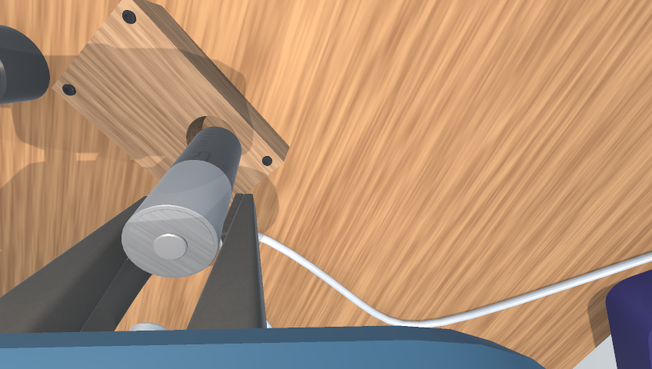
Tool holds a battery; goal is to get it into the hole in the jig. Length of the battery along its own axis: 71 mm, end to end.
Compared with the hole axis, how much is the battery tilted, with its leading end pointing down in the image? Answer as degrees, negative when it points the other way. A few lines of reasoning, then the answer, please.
Leading end at x=217, y=149
50 mm back along its center line: x=191, y=203
If it were straight, that would be at x=159, y=198
The difference has a component of 6.6 px down in the image
At about 3.13 px/mm, that's 6.6 / 3.13 = 2.1 mm
Its tail end leans asin(2.1 / 50) = 2° that way, so its leading end points up in the image
So: -2
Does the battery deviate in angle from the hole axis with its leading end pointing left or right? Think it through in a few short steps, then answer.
Leading end at x=217, y=149
50 mm back along its center line: x=191, y=203
If it were straight, that would be at x=159, y=198
The difference has a component of 28.9 px right
At about 3.42 px/mm, that's 28.9 / 3.42 = 8.5 mm
Its tail end leans asin(8.5 / 50) = 10° that way, so its leading end points left
So: Left
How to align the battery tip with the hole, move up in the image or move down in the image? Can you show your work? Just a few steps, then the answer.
Leading end at x=217, y=149, hole at x=212, y=141
Gap along the axis ≈ 4.4 mm
Pushed straight in, it lands at x=220, y=146
Its miss has a component of 5.0 px down in the image
Scale that way ≈ 2.13 px/mm
Offset = 5.0 / 2.13 = 2.3 mm
So: Up
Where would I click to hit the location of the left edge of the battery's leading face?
x=192, y=150
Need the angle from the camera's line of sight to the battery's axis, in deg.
21
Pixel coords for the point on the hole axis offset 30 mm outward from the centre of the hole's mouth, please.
x=183, y=163
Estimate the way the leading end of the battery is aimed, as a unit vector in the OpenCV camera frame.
[-0.18, -0.43, 0.89]
